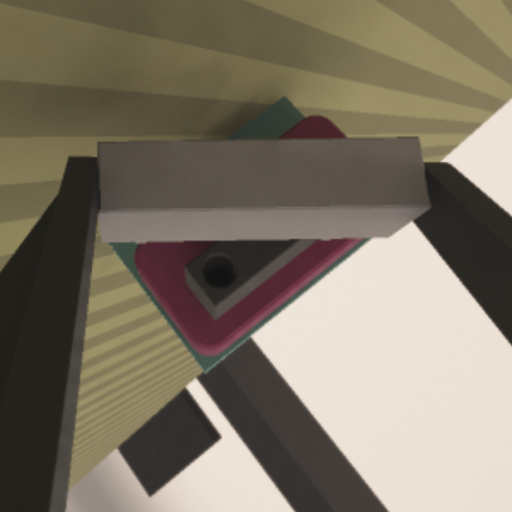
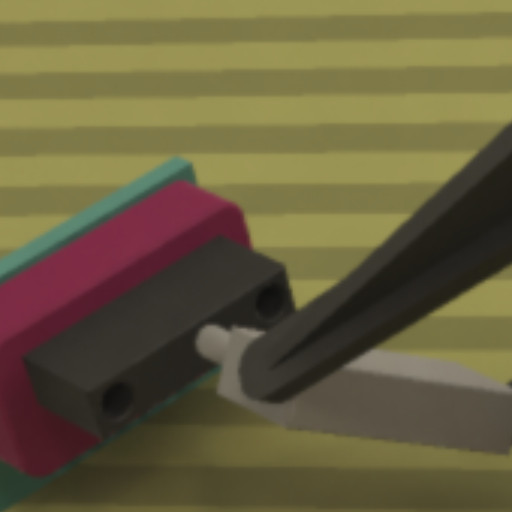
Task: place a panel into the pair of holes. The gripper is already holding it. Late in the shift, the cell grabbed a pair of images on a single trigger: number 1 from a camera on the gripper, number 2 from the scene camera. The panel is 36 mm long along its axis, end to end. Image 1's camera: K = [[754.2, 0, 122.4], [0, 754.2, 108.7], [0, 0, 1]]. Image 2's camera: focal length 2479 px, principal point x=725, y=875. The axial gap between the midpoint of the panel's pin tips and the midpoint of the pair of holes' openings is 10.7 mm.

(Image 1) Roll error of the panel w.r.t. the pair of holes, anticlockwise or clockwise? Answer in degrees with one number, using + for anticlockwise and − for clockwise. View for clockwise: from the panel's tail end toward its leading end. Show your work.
Across its leading end, its midline runs from x=126, y=230 to x=337, y=226
Matched to the pair of holes, that would run from x=147, y=292 to x=311, y=168
So it's rolled about 35° clockwise
Final answer: -35

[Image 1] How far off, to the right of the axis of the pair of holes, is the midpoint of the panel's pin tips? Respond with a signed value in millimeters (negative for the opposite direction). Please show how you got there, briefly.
Leading end at x=231, y=228, pair of holes at x=286, y=218
Gap along the axis ≈ 10.7 mm
Pushed straight in, it lands at x=230, y=241
Its miss has a component of 49.2 px to the left
Scale that way ≈ 4.8 px/mm
Offset = 49.2 / 4.8 = 10.3 mm
Final answer: -10.3

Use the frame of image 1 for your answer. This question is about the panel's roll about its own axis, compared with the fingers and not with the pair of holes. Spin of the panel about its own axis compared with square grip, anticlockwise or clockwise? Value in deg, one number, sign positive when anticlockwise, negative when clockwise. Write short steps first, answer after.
Across its leading end, its midline runs from x=126, y=230 to x=337, y=226
Square in the fingers, that would run from x=126, y=226 to x=337, y=230
So it's rolled about 2° anticlockwise
Final answer: 2

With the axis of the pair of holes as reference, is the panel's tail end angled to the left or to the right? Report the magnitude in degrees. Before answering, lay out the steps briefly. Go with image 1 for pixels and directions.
Leading end at x=231, y=228
30 mm back along its center line: x=255, y=184
If it were straight, that would be at x=236, y=180
The difference has a component of 19.4 px to the right
At about 6.22 px/mm, that's 19.4 / 6.22 = 3.1 mm
Its tail end leans asin(3.1 / 30) = 6° that way, so its leading end points to the left
Final answer: 6 deg right

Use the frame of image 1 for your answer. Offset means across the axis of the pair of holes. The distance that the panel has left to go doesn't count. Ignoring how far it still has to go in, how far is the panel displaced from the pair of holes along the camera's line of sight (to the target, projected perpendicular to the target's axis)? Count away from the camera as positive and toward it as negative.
-7.8 mm

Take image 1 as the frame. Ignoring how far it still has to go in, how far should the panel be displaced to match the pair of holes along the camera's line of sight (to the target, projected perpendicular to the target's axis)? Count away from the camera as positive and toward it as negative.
+7.8 mm
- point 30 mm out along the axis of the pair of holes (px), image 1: x=301, y=172
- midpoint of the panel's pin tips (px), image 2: x=290, y=352
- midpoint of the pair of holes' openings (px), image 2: x=196, y=351
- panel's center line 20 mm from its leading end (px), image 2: x=356, y=384
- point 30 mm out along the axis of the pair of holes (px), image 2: x=305, y=406
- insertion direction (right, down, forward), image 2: [-0.75, -0.43, 0.51]
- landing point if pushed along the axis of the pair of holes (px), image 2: x=252, y=333
